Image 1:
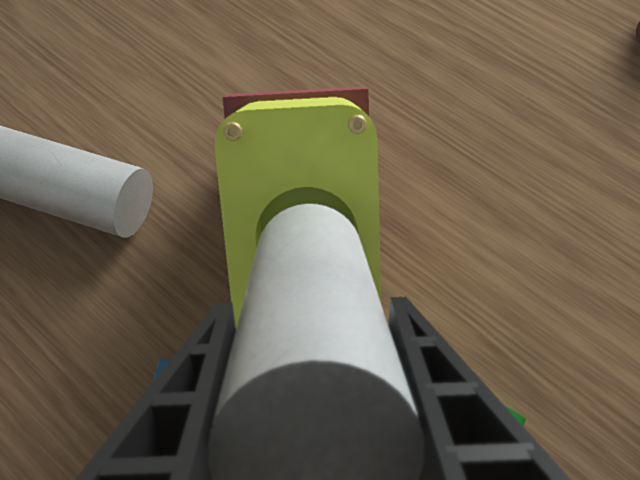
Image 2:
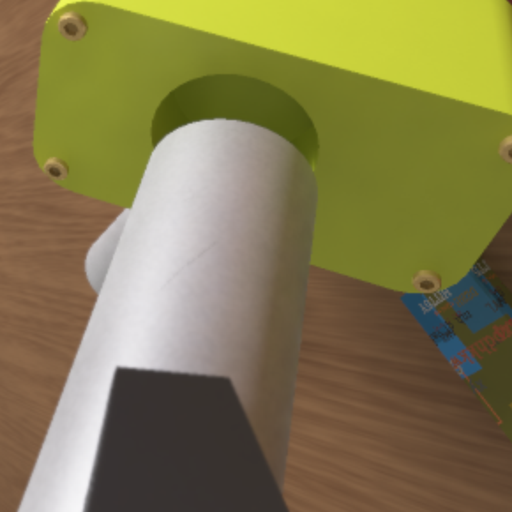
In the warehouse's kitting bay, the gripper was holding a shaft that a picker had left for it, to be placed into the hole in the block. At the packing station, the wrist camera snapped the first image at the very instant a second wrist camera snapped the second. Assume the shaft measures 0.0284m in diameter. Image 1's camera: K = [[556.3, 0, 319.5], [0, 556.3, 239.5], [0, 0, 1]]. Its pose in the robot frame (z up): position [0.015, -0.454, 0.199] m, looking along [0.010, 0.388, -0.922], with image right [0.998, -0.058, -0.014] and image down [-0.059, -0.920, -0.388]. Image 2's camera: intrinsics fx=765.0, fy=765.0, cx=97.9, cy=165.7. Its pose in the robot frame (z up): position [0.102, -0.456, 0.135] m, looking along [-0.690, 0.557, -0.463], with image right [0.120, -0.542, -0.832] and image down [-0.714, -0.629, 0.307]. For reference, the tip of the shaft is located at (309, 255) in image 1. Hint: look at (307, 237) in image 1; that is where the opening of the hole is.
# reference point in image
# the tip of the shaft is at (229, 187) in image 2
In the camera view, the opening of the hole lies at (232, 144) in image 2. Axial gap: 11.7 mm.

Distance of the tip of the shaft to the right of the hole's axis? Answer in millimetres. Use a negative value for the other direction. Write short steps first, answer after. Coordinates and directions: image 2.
Tip at (229, 187), hole at (232, 144)
Gap along the axis ≈ 11.7 mm
Pushed straight in, it lands at (240, 144)
Its miss has a component of 8.3 px to the right
Scale that way ≈ 5.7 px/mm
Offset = 8.3 / 5.7 = 1.5 mm
Answer: 1.5
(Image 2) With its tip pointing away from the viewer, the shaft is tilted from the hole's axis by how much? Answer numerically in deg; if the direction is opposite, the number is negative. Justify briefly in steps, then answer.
Tip at (229, 187)
30 mm back along its center line: (194, 330)
If it were straight, that would be at (193, 330)
The difference has a component of 0.3 px toward the viewer
At about 4.34 px/mm, that's 0.3 / 4.34 = 0.1 mm
Its tail end leans asin(0.1 / 30) = 0° that way
Answer: 0
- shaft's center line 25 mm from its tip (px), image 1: (310, 290)
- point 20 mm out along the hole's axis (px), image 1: (307, 260)
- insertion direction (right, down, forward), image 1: [-0.03, -0.29, 0.96]
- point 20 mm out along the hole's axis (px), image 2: (211, 221)
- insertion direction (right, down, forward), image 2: [0.29, -0.64, 0.71]
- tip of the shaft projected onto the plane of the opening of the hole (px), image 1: (309, 242)
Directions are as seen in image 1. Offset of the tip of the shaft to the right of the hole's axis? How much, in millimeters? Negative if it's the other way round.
0.6
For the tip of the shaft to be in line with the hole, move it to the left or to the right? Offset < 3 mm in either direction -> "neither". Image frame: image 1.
neither
